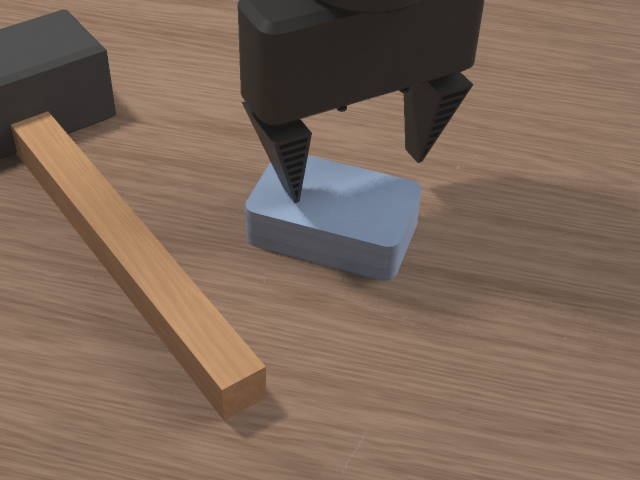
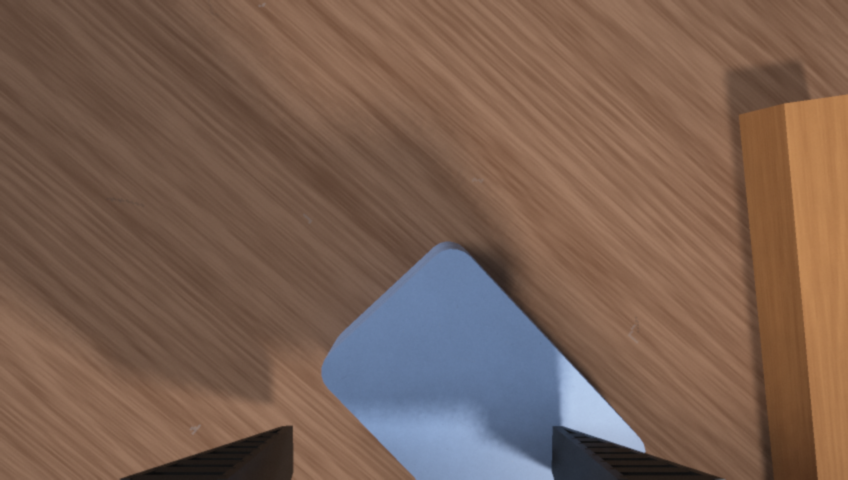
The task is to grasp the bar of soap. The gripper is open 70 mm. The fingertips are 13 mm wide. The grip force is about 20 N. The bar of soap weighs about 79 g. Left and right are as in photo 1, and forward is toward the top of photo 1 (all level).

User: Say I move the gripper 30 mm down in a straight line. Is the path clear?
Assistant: No.
